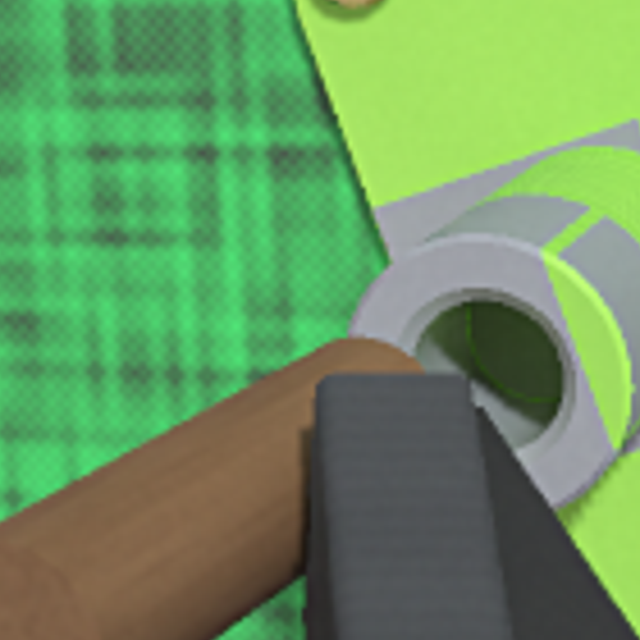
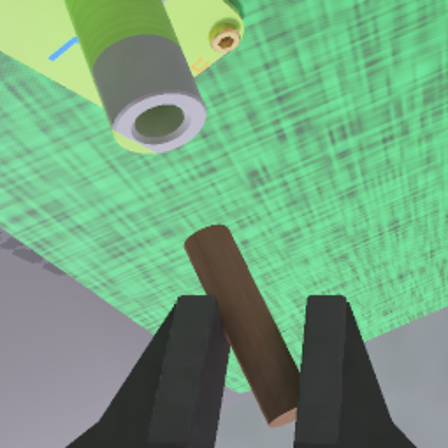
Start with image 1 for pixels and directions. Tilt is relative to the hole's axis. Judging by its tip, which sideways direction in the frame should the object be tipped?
Left
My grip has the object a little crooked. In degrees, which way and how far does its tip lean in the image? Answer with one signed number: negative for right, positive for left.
-4°
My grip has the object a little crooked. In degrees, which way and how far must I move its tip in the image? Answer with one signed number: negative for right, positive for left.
4°
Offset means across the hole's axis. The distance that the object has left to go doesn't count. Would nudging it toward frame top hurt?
Yes
